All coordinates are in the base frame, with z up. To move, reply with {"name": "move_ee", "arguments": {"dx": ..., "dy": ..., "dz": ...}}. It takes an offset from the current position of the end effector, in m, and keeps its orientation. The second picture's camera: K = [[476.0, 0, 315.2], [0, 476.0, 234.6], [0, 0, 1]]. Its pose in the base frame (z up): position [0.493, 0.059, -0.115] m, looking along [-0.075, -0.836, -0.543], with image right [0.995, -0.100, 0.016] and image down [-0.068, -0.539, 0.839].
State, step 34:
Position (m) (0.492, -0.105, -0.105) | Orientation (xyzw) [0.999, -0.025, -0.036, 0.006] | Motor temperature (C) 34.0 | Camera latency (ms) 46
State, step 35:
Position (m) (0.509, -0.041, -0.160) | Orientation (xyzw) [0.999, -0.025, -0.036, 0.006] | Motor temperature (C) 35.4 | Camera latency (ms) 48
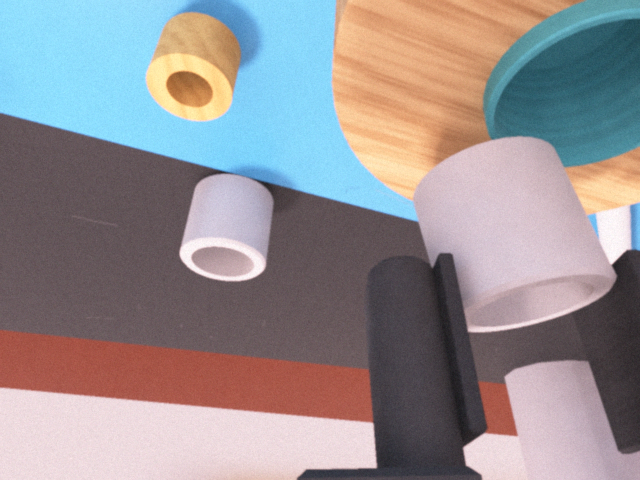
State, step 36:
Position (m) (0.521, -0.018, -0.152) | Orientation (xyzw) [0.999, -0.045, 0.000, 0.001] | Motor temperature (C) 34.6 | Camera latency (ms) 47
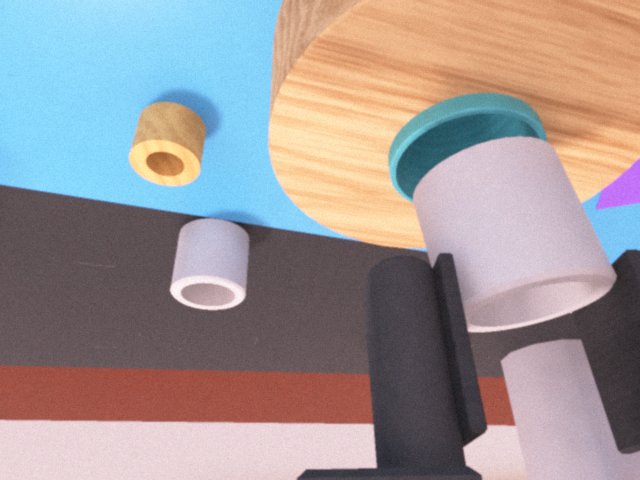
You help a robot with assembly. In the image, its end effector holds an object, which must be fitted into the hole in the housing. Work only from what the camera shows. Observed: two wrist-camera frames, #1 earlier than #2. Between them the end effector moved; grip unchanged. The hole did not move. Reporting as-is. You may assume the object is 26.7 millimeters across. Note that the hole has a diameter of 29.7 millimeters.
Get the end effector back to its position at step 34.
{"name": "move_ee", "arguments": {"dx": -0.029, "dy": -0.087, "dz": 0.047}}
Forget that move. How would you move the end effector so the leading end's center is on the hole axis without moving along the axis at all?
{"name": "move_ee", "arguments": {"dx": 0.000, "dy": -0.006, "dz": 0.000}}
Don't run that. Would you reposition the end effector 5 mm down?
{"name": "move_ee", "arguments": {"dx": 0.000, "dy": 0.000, "dz": -0.005}}
